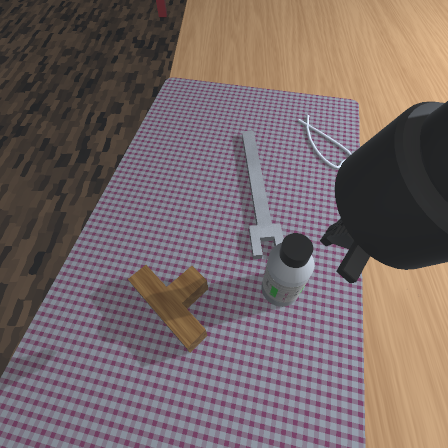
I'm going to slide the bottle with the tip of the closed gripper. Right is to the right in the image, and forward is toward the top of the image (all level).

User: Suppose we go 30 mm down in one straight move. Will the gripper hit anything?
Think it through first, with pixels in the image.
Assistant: Path of the gripper's tip: [327, 236] to [318, 253]
Height above the table: 142 mm to 112 mm
Nothing is in the way.
Answer: No.
